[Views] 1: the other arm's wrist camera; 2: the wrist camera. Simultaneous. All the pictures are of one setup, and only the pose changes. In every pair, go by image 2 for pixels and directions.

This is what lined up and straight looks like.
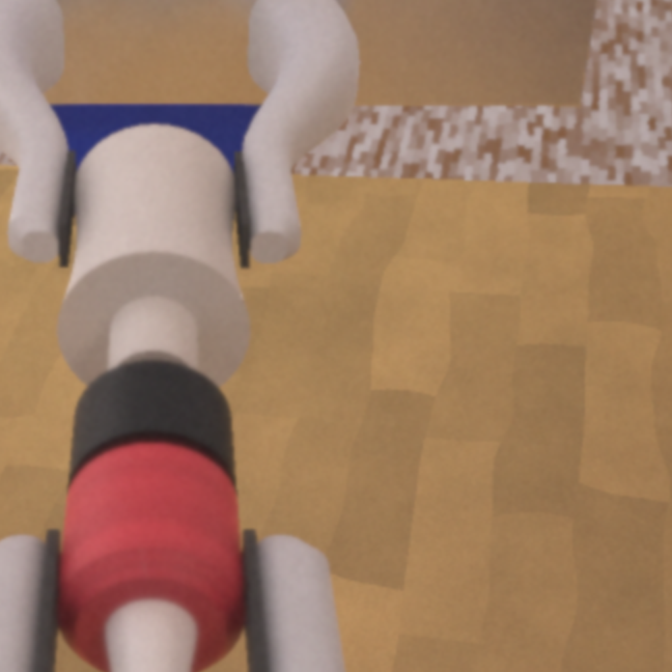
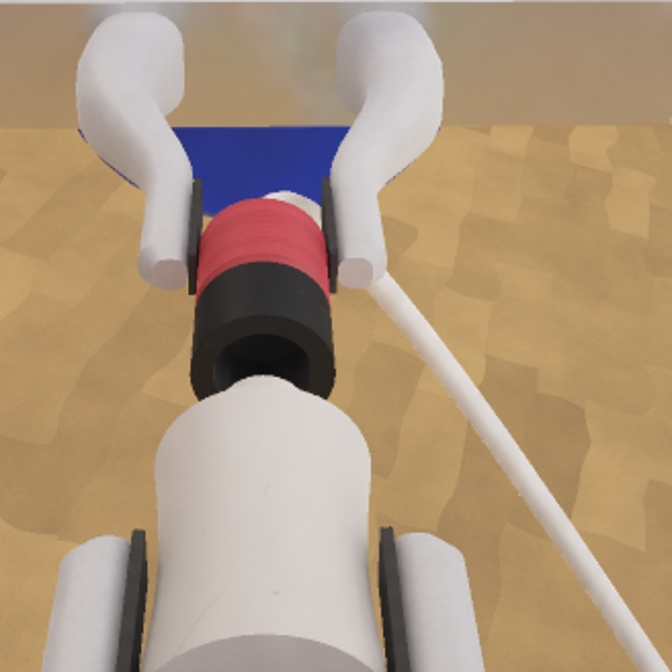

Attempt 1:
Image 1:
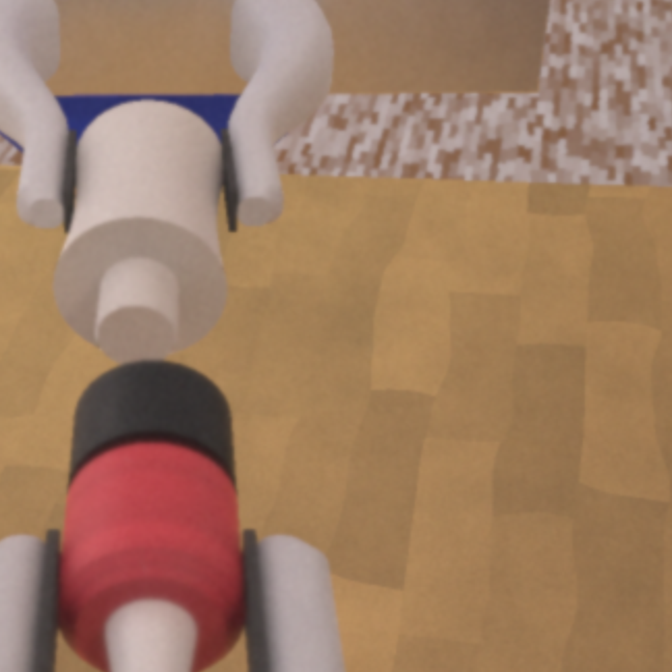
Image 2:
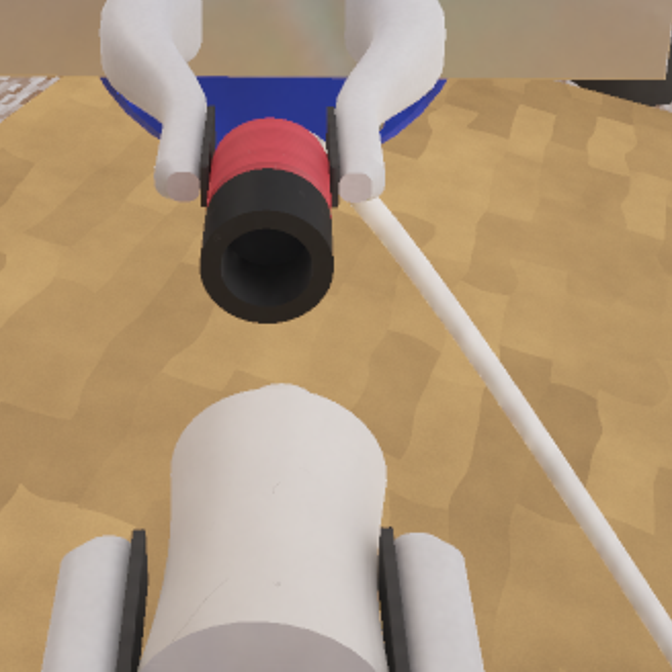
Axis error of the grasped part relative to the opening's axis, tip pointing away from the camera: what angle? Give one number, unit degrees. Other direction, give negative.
+2
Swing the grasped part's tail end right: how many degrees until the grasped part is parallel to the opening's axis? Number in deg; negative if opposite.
+2
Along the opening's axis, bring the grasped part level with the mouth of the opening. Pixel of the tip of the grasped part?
[283, 305]

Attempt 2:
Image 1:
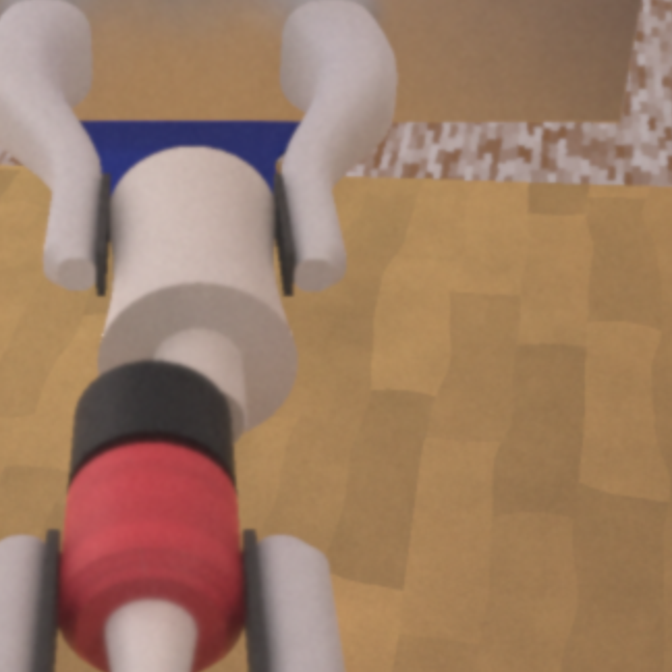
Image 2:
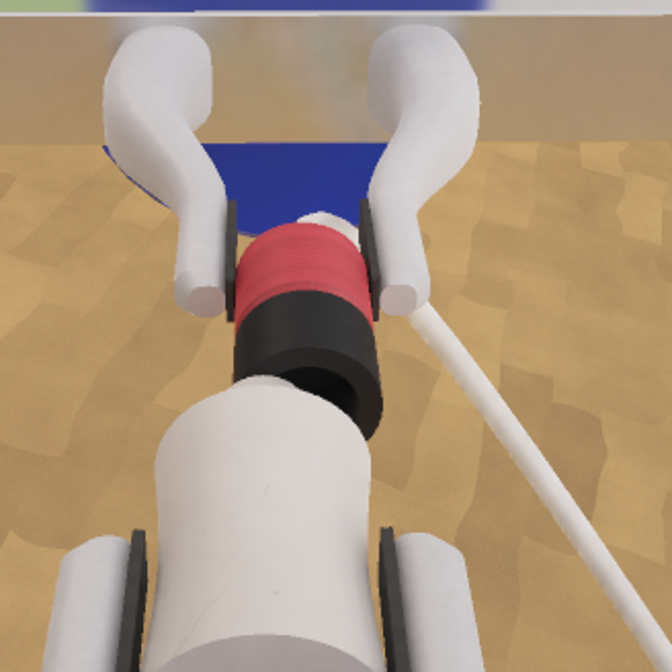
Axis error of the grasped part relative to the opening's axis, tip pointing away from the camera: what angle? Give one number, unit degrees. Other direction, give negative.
0
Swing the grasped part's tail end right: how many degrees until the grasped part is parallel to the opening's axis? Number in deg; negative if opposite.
0
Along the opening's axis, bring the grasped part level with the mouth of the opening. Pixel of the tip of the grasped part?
[262, 408]
